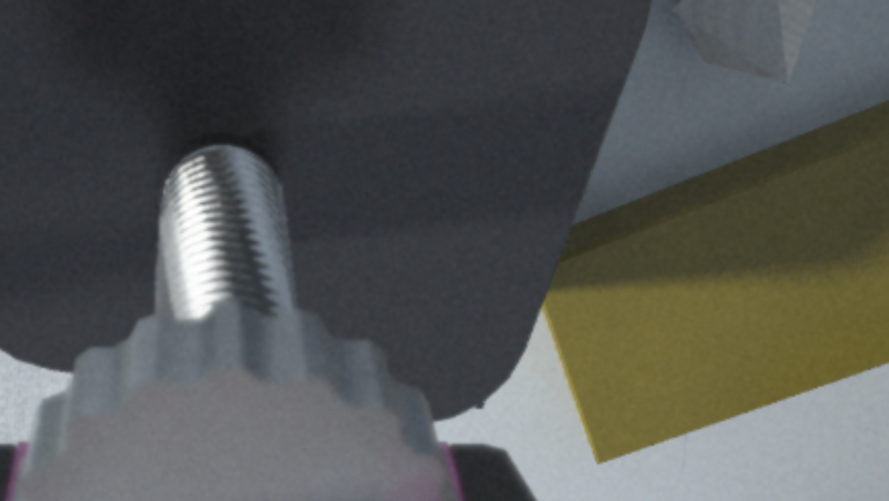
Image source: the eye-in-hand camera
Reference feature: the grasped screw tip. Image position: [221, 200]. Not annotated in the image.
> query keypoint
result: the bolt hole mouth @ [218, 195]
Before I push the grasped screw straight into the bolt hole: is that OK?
Yes. It's lined up and straight, so slide it straight in.
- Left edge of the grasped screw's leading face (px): [166, 202]
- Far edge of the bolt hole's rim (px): [220, 253]
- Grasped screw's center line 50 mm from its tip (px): [229, 403]
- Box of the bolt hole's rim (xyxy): [154, 132, 282, 253]
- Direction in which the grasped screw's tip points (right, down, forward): [0.00, -0.57, 0.82]
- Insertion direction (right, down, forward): [0.00, -0.57, 0.82]
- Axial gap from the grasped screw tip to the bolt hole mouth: 1.5 mm
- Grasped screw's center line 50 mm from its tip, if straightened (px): [229, 403]
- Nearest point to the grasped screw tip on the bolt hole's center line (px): [218, 199]
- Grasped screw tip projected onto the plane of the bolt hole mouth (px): [221, 195]
